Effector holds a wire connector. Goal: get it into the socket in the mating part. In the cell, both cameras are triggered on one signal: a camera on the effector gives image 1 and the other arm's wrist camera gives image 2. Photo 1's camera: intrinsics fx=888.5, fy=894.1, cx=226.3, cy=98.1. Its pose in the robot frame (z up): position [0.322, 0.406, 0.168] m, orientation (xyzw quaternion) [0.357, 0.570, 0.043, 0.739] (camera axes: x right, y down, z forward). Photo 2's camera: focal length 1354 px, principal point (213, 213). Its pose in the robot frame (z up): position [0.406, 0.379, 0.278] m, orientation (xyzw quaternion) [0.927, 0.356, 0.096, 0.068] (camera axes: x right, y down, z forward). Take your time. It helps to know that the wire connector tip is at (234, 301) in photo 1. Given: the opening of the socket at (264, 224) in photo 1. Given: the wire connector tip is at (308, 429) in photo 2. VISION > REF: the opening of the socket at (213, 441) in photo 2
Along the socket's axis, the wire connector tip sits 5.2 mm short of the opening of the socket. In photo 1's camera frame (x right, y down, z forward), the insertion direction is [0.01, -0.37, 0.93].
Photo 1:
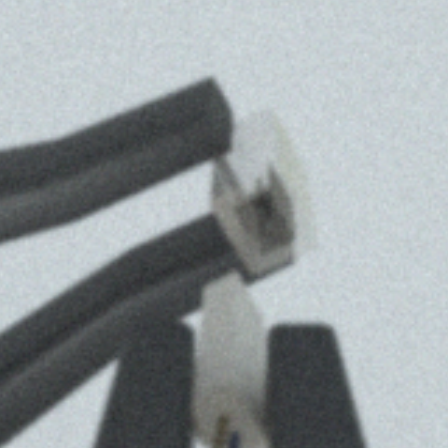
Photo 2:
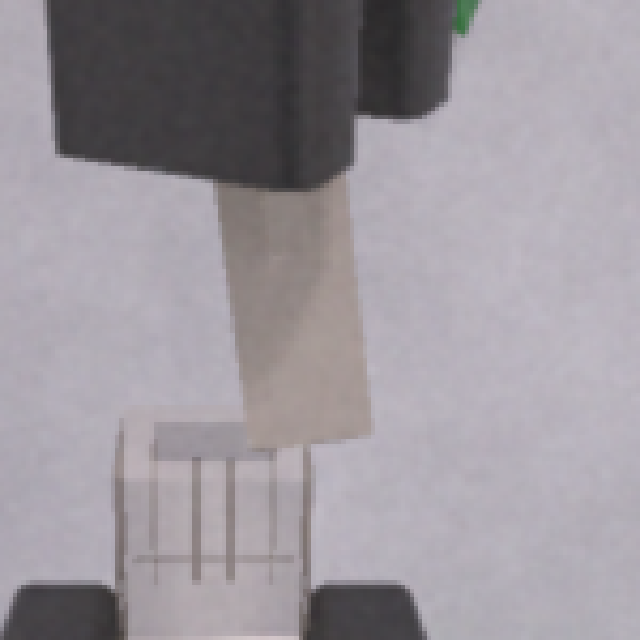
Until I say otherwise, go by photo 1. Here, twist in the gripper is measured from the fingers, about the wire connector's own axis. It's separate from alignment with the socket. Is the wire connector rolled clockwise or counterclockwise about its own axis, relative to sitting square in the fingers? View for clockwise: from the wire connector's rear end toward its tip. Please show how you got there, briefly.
Across its tip, its midline runs from (218, 309) to (249, 293)
Square in the fingers, that would run from (216, 301) to (252, 302)
So it's rolled about 30° counterclockwise
=> Counterclockwise
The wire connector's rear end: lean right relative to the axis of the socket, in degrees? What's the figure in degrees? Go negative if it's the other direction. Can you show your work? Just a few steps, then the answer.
Tip at (234, 301)
20 mm back along its center line: (231, 380)
If it were straight, that would be at (233, 400)
The difference has a component of 1.7 px left
At about 8.46 px/mm, that's 1.7 / 8.46 = 0.2 mm
Its rear end leans asin(0.2 / 20) = 1° that way, so its tip points right
=> -1
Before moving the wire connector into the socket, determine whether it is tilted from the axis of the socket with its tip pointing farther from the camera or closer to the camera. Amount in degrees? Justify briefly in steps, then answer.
If it were straight, the wire connector would be seen about 35° from end-on
It's seen about 27° from end-on
Its rear end leans 35 - 27 = 8° closer to the camera, so its tip points farther from the camera
=> 8° farther
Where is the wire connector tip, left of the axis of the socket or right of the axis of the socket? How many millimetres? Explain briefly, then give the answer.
Tip at (234, 301), socket at (264, 224)
Gap along the axis ≈ 5.2 mm
Pushed straight in, it lands at (234, 280)
Its miss has a component of 31.6 px left
Scale that way ≈ 6.99 px/mm
Offset = 31.6 / 6.99 = 4.5 mm
=> 4.5 mm left
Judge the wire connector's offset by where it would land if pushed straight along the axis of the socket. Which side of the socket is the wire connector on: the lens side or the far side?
the far side
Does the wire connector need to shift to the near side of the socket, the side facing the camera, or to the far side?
near
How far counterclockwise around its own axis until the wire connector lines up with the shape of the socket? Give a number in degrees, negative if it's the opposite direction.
-2
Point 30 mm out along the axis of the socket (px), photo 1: (272, 362)
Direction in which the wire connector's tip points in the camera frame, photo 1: [0.02, -0.24, 0.97]
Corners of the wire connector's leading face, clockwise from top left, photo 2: (246, 421), (363, 406), (374, 438), (250, 455)
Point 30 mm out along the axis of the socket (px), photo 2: (213, 32)
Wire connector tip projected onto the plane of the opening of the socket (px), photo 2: (306, 499)
